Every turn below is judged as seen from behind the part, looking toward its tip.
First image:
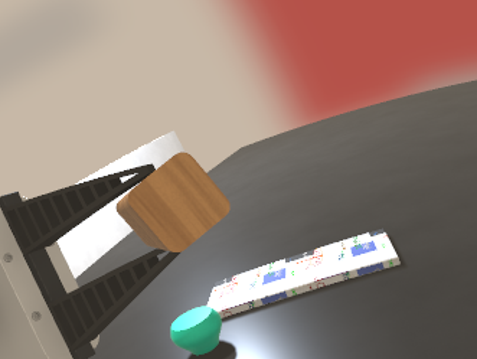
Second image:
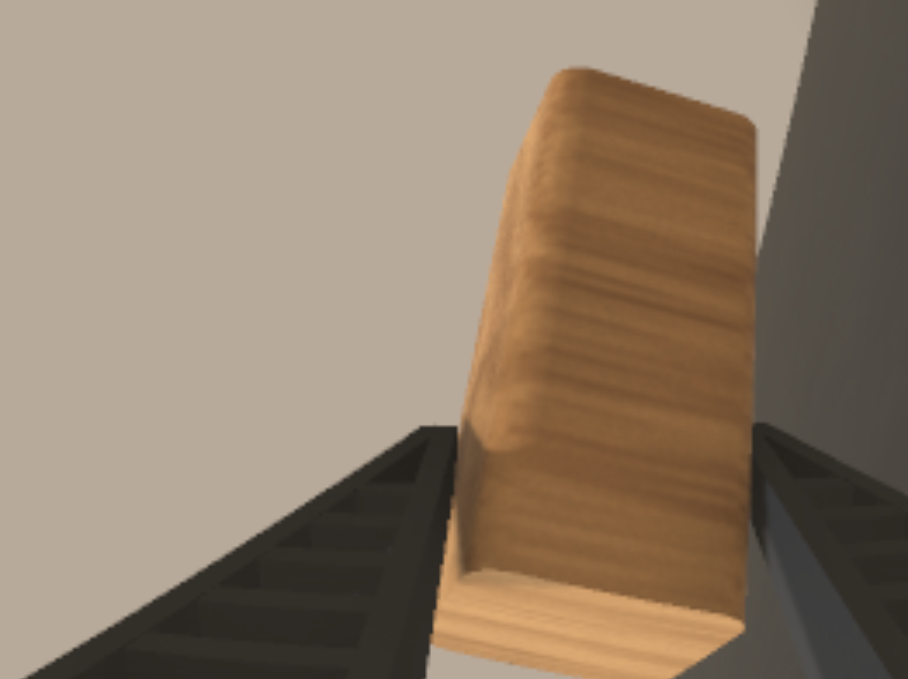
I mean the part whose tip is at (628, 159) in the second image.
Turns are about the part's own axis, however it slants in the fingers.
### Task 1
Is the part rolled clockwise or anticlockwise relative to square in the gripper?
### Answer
clockwise
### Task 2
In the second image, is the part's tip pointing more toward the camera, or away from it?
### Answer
away
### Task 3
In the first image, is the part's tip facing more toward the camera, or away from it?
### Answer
toward
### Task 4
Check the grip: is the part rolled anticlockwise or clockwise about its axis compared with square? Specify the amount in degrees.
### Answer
clockwise, 17°
